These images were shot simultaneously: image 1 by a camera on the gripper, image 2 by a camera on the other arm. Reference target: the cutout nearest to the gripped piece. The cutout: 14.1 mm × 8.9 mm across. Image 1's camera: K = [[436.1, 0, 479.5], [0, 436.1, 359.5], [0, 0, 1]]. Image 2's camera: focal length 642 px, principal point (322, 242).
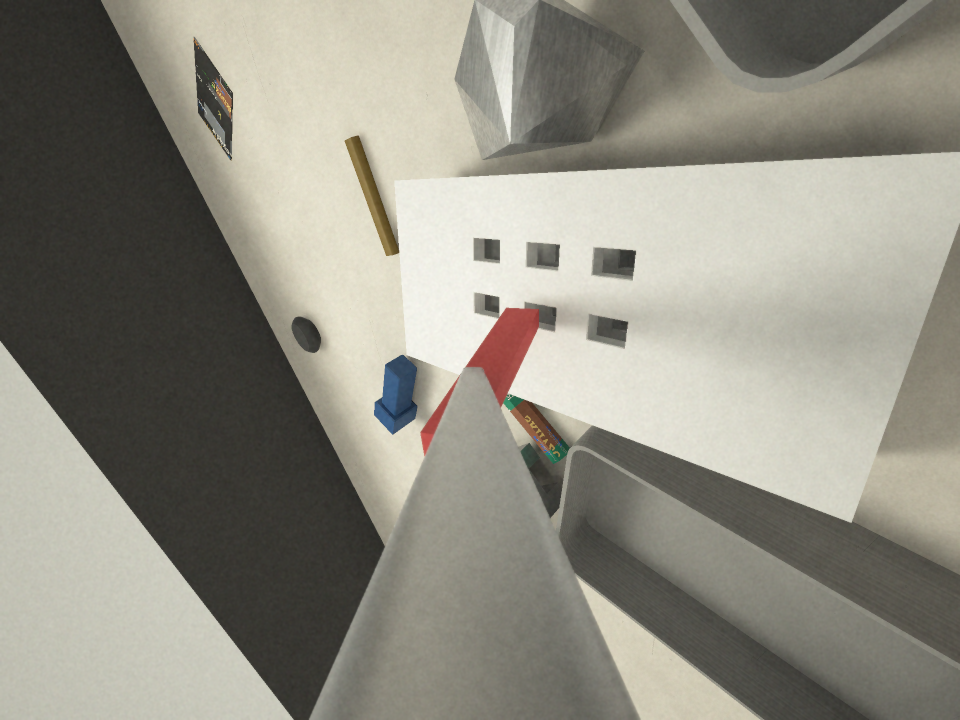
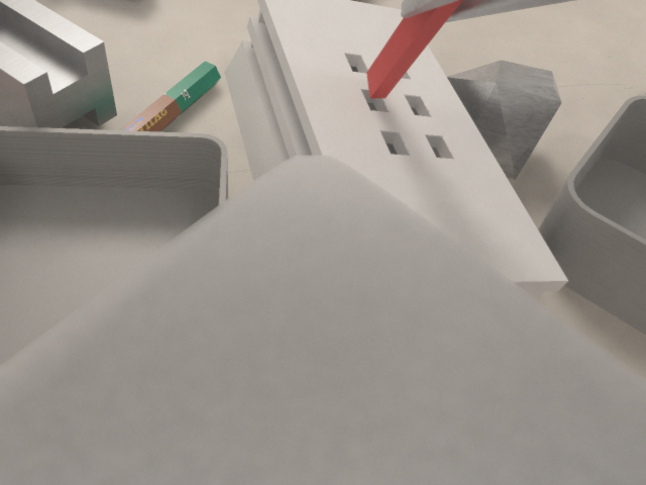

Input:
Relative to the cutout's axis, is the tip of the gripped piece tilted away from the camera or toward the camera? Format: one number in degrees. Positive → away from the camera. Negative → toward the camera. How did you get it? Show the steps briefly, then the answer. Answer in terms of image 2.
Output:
If it were straight, the gripped piece would be seen about 60° from end-on
It's seen about 34° from end-on
Its tail end leans 60 - 34 = 26° toward the camera, so its tip points away from the camera
Final answer: +26
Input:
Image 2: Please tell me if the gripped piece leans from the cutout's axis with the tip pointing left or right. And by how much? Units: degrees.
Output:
Left, 6°
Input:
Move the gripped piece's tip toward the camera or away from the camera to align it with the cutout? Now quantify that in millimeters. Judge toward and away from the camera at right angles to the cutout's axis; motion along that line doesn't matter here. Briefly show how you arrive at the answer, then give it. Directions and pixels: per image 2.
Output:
Image 2: tip at (375, 85), cutout at (375, 100)
Image 1: tip at (522, 317), cutout at (539, 316)
Let g be the gap along the axis, d the offset away from image 2's camera, and s the offset to the right in image 2
s ≈ -2.5 mm
In image 2 it looks 5.9 mm out along the axis: 0.86 g + 0.52 d = 5.9
In image 1 it looks -1.7 mm across the axis (down is positive): -0.84 d - 0.54 s = -1.7
Solving: g = 4.7 mm, d = 3.6 mm
Final answer: Toward, 3.6 mm
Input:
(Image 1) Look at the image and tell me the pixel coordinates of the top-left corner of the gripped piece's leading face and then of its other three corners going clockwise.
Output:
(506, 307), (538, 309), (538, 327), (506, 325)
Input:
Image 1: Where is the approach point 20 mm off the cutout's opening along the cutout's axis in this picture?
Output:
(504, 327)
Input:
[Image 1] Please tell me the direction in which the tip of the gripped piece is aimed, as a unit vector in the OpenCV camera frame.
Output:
[0.30, -0.47, 0.83]
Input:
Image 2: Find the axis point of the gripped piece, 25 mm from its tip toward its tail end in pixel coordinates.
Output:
(396, 56)
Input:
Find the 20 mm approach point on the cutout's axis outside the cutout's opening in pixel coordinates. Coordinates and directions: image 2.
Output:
(393, 62)
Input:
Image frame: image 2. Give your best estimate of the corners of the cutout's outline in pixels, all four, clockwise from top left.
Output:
(361, 89), (379, 91), (388, 111), (370, 109)
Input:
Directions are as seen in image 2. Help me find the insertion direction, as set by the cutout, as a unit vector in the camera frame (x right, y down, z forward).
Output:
[-0.32, 0.64, 0.70]
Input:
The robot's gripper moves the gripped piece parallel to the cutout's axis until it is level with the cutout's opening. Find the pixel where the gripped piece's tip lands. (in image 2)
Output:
(371, 94)
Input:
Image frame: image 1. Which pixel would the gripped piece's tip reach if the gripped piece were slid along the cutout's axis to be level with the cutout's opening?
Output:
(530, 314)
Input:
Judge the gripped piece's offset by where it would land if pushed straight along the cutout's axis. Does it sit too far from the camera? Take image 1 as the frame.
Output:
Yes.
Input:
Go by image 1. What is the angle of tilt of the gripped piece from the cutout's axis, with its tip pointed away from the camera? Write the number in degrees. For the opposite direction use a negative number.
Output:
+21
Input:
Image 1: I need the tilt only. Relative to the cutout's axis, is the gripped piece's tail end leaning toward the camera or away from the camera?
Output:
Toward
